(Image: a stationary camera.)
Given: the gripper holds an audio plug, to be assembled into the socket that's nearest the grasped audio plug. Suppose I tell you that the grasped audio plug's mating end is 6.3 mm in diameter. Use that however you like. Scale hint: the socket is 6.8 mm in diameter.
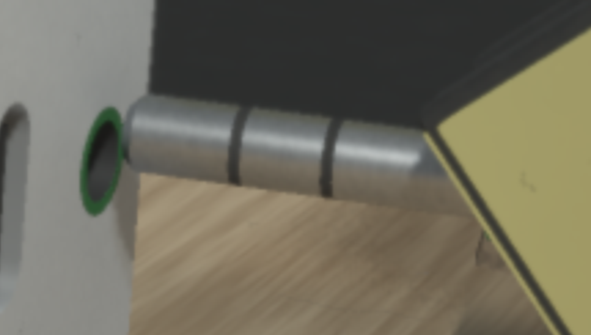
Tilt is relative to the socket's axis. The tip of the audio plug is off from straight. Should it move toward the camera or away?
away
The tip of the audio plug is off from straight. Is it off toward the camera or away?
toward
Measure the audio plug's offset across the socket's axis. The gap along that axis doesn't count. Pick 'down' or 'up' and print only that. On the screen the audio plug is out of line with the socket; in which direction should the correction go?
down
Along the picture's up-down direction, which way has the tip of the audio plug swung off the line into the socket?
Downward
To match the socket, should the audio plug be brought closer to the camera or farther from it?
Farther
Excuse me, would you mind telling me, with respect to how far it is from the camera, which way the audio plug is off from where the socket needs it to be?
Too near the camera
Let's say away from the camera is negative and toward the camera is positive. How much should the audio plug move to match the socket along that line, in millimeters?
-2.4 mm
